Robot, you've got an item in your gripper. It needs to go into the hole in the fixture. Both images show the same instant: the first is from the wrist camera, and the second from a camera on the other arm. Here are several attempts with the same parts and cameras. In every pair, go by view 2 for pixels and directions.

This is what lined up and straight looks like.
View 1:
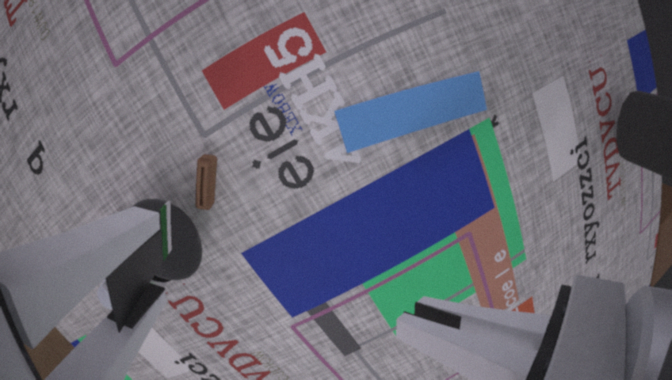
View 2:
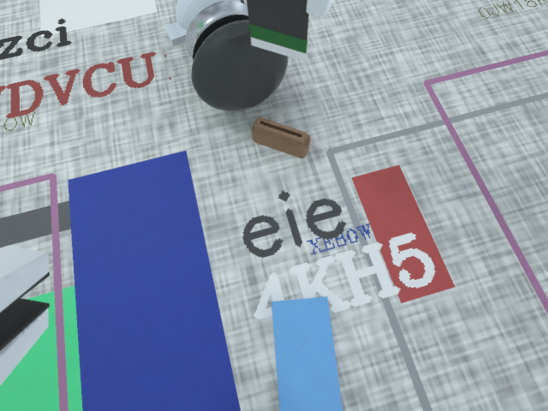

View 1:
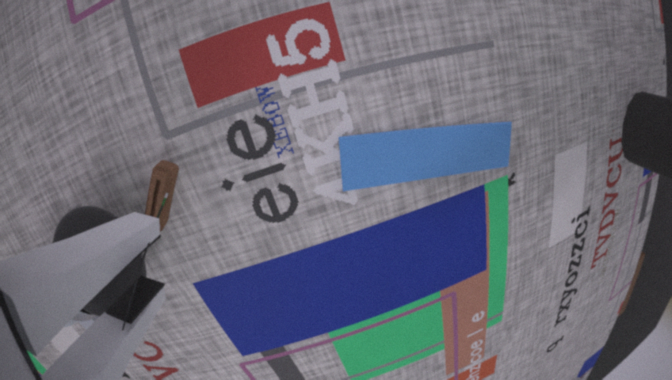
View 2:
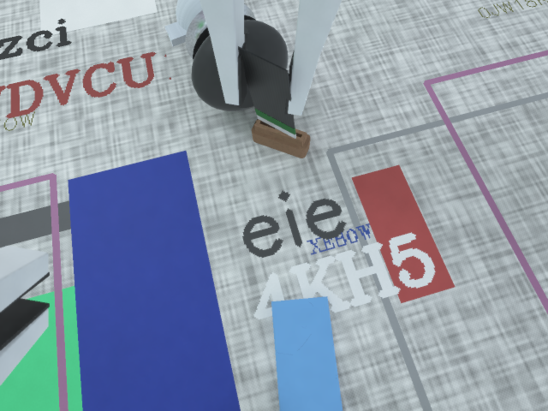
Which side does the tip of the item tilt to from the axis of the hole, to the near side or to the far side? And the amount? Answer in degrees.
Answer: 5° to the far side
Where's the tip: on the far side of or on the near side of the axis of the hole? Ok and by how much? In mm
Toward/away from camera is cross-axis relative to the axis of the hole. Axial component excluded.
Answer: 4 mm to the near side
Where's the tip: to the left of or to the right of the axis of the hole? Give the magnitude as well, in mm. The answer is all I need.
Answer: 2 mm left
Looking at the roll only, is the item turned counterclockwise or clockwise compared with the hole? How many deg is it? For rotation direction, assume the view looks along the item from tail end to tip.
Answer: 11° clockwise
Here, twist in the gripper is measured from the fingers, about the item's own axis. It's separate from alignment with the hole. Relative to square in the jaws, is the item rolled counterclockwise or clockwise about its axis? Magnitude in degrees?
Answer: 22° clockwise

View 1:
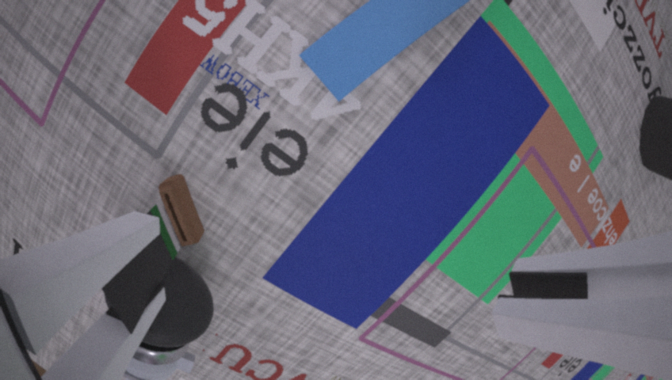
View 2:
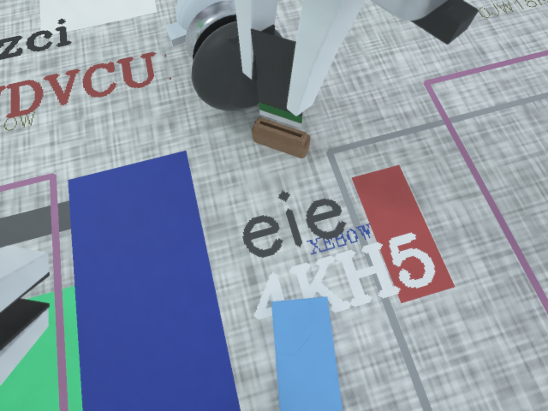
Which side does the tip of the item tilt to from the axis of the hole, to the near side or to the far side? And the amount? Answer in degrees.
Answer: 0°
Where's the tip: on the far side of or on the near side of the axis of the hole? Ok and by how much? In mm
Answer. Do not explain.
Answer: 0 mm
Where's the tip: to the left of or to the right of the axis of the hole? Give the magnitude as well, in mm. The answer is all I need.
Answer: 0 mm
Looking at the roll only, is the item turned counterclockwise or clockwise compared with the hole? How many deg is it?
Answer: 0°
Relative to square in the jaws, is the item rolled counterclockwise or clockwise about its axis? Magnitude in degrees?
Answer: 23° counterclockwise

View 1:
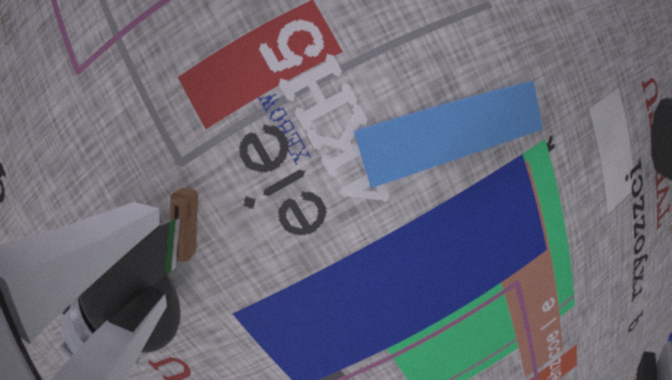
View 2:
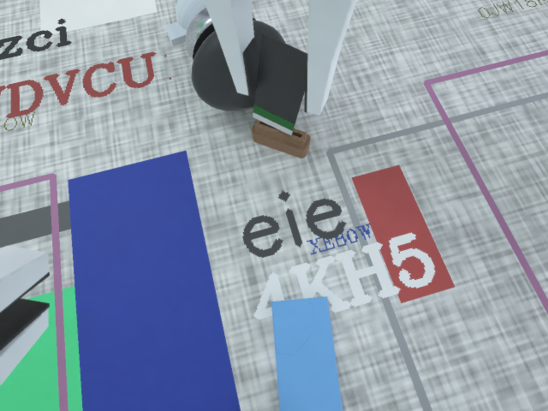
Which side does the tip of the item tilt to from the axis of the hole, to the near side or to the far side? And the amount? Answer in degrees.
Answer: 1° to the near side
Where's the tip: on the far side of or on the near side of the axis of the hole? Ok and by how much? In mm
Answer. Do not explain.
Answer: 1 mm to the far side
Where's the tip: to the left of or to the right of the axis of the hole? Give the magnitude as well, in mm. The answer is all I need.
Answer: 4 mm left
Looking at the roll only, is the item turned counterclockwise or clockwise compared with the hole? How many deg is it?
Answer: 3° clockwise
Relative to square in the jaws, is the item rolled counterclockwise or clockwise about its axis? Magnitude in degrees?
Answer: 2° clockwise
